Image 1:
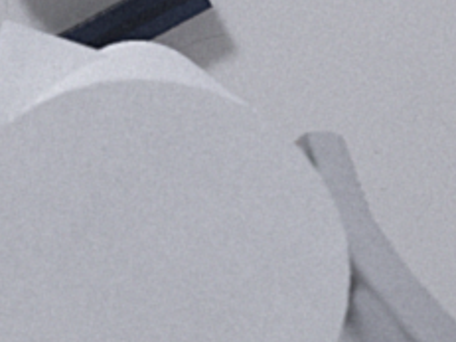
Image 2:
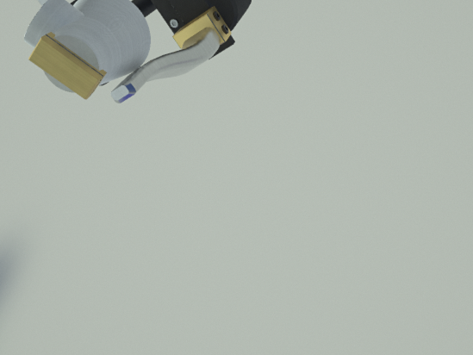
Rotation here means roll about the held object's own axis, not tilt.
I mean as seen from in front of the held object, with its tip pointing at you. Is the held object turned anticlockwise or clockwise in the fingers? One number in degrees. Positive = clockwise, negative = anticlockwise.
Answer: -19

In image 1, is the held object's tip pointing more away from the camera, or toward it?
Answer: Away

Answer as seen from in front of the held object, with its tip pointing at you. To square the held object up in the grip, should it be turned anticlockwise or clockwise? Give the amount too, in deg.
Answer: 19 degrees clockwise

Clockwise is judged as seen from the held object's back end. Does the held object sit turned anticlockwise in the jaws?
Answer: No
